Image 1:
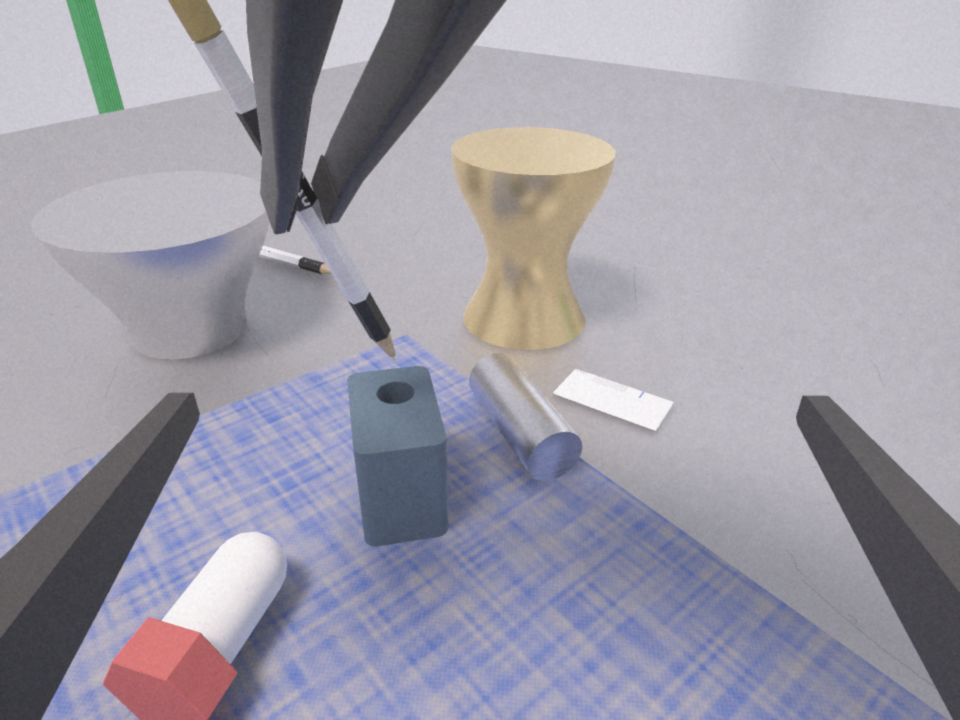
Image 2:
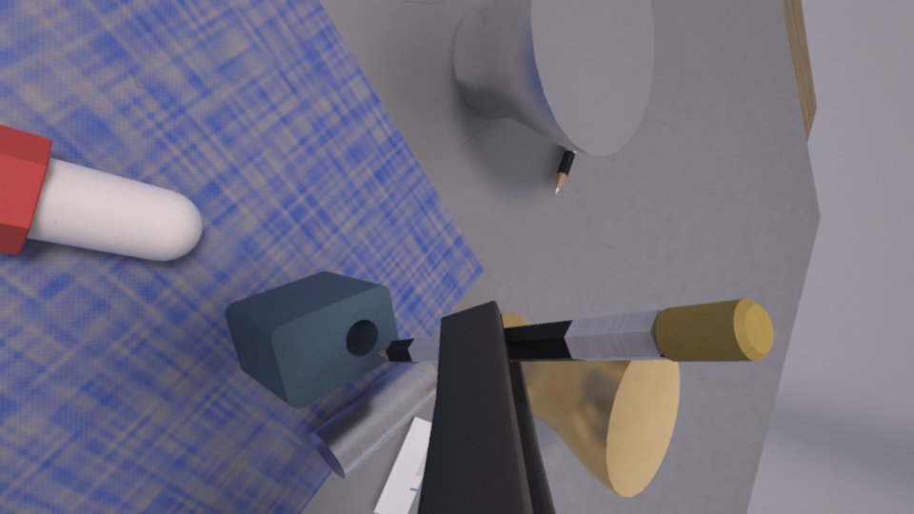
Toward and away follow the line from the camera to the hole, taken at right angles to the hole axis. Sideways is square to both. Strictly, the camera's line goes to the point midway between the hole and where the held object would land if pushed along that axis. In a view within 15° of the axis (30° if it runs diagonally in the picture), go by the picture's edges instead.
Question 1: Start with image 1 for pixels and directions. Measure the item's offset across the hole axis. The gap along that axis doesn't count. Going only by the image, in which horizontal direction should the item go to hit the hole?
Leftward
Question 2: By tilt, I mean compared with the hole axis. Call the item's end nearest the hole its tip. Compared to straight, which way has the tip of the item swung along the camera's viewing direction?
Away from the camera
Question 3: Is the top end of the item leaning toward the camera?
Yes
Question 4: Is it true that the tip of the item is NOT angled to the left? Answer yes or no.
yes
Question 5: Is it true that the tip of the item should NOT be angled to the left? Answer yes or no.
no
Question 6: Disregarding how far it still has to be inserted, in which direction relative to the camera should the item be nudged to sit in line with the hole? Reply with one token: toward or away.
away
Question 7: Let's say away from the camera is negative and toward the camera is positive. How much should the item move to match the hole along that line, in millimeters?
-2.6 mm
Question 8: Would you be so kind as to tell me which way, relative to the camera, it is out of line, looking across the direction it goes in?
Toward the camera
